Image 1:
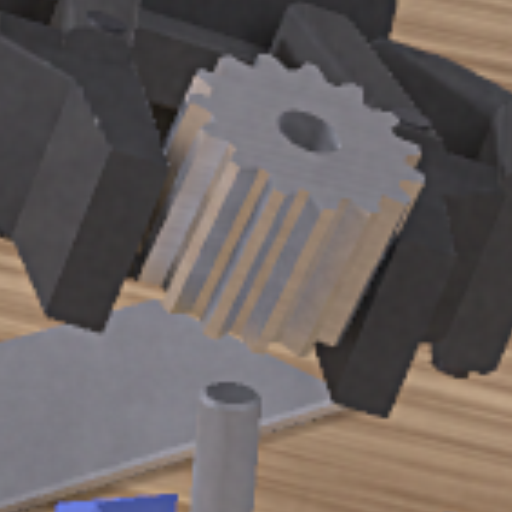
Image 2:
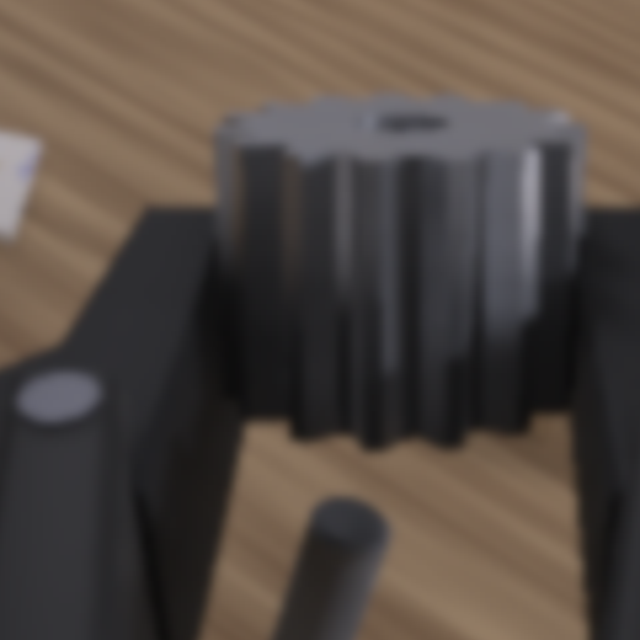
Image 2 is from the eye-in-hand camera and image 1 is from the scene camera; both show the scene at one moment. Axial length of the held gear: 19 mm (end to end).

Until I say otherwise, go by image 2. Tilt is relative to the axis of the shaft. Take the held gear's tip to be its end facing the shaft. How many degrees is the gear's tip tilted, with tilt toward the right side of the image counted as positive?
18°
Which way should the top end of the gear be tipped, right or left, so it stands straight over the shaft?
It should be tipped right.
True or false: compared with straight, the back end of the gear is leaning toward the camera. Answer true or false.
false
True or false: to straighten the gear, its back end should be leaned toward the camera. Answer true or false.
true
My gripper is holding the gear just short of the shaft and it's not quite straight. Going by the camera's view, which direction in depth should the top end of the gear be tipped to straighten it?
Toward the camera
